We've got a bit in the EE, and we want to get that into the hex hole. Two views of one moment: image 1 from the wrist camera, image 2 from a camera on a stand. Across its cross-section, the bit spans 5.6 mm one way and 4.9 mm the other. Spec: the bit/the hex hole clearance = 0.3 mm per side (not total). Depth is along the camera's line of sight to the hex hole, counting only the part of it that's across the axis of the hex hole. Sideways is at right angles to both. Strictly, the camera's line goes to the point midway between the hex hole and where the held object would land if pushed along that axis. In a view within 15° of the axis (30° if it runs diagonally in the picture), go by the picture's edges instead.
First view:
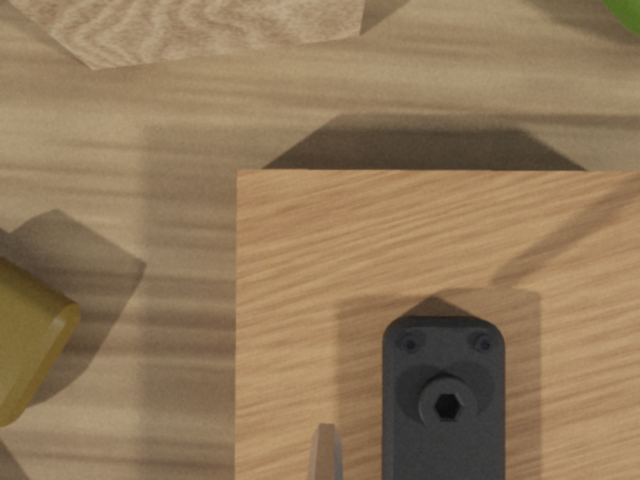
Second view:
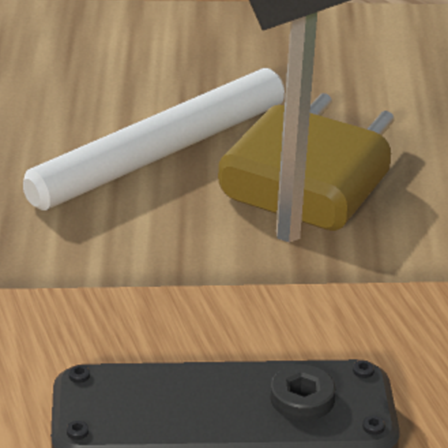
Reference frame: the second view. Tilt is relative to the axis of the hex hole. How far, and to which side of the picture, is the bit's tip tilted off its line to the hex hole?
1.7° to the left
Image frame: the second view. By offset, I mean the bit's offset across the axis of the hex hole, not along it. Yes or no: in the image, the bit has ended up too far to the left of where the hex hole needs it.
Yes
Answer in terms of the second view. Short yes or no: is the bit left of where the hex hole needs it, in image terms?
Yes
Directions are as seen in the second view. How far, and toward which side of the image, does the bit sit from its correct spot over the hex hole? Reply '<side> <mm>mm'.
left 4.5mm
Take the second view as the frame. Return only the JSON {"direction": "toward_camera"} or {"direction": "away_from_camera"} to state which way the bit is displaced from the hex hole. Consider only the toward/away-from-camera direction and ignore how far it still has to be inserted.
{"direction": "away_from_camera"}
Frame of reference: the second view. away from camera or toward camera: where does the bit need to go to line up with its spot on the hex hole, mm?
toward camera, 27.0 mm
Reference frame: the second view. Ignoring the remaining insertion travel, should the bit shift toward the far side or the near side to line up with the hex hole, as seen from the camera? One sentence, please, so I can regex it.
It should shift toward the near side.
